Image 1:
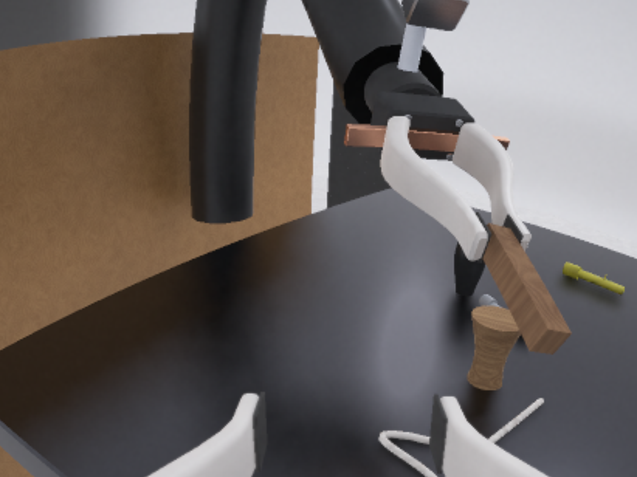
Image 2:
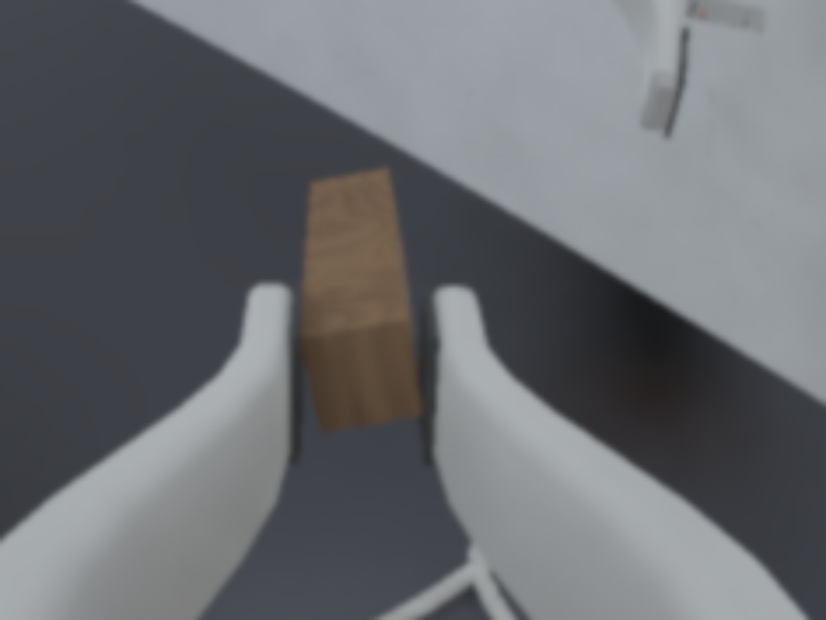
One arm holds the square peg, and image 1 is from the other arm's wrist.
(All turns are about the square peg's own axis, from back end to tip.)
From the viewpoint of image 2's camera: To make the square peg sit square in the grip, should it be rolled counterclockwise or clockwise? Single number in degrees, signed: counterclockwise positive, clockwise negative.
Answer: -12
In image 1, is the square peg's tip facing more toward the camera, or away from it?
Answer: Toward
